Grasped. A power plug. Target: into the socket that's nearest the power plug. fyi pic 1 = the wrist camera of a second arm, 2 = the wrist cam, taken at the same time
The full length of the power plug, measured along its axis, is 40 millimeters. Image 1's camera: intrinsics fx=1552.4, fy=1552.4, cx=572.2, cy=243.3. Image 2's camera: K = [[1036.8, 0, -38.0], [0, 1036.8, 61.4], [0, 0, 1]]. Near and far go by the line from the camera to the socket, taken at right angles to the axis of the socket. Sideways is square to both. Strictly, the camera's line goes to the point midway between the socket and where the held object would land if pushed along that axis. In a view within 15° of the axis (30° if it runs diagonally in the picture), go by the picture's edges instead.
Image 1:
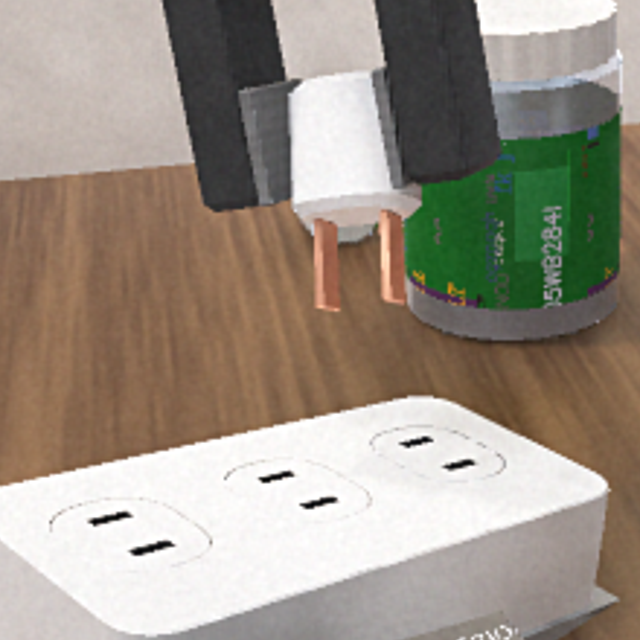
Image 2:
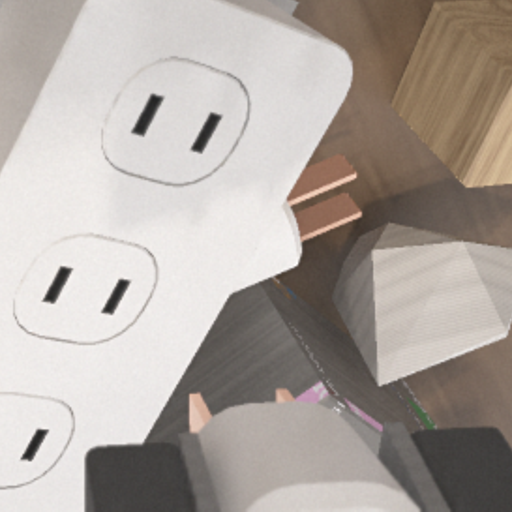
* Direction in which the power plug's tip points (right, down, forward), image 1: [0.06, 0.98, -0.18]
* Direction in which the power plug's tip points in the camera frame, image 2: [0.00, -0.10, 0.99]
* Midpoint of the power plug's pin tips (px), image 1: [361, 306]
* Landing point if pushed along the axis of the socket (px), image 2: [126, 268]
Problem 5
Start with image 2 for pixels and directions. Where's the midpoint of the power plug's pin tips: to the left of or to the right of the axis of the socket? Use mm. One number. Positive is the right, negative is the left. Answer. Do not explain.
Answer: 7.8
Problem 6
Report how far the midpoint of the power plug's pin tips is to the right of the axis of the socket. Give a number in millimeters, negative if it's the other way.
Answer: 7.8
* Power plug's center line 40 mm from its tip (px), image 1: [352, 85]
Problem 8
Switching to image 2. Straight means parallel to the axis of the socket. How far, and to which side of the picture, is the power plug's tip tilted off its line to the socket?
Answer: 4.3° to the right
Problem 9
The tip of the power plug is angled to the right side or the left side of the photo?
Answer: It is angled to the right side.
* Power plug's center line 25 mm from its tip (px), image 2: [291, 501]
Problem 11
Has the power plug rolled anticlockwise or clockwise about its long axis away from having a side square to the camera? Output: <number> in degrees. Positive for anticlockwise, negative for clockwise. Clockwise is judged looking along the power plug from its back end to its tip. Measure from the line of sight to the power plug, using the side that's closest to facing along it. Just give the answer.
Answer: -28.3
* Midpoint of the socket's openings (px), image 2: [87, 291]
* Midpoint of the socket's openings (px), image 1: [297, 489]
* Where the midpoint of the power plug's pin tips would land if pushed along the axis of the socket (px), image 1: [342, 493]
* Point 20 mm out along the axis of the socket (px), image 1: [307, 385]
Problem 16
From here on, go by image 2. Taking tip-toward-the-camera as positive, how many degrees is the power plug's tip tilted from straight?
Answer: -26.8 degrees
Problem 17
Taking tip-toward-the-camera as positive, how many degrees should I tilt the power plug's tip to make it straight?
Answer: 26.8 degrees
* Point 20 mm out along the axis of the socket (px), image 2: [141, 367]
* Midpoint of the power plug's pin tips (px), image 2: [237, 411]
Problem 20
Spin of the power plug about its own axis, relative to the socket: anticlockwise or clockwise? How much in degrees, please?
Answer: Anticlockwise, 25.1°
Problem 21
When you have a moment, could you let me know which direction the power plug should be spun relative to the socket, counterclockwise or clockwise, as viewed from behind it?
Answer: Clockwise
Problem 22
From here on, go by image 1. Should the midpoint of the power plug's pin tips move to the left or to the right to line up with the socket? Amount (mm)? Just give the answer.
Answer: Left, 7.9 mm
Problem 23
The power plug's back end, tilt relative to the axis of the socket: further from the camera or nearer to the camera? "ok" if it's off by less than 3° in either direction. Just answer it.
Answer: Further
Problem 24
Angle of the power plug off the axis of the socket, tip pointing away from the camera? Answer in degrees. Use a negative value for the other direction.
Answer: -26.1
